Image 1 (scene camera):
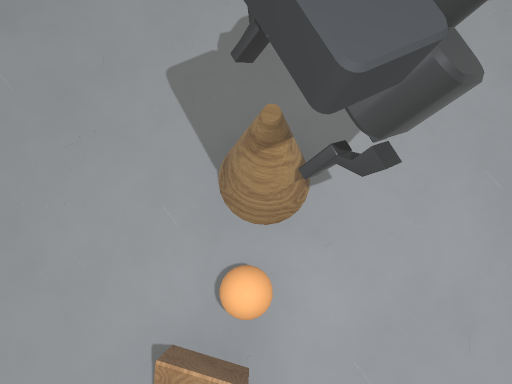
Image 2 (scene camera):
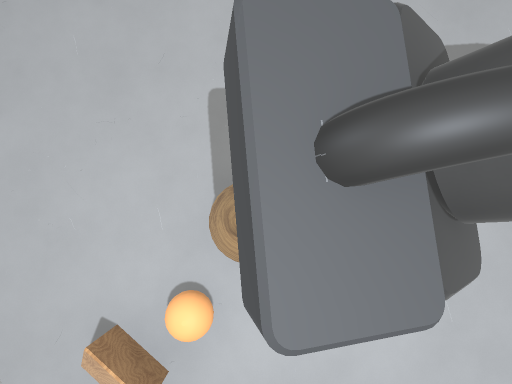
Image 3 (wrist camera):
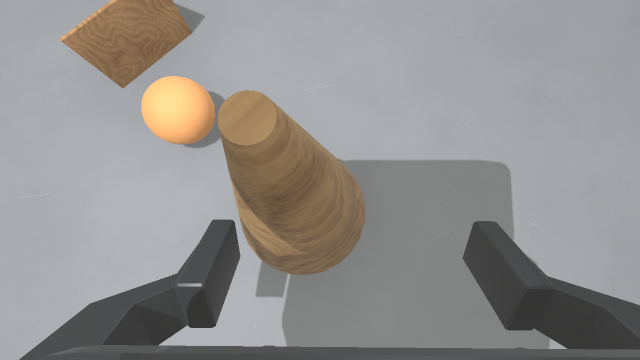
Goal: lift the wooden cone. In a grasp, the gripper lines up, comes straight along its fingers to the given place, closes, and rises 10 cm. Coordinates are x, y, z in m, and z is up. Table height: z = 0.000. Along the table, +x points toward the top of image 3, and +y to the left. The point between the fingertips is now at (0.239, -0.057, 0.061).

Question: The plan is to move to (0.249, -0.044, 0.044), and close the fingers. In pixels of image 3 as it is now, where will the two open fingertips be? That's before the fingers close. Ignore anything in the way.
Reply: (219, 213) and (410, 214)

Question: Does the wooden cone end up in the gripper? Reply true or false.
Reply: true
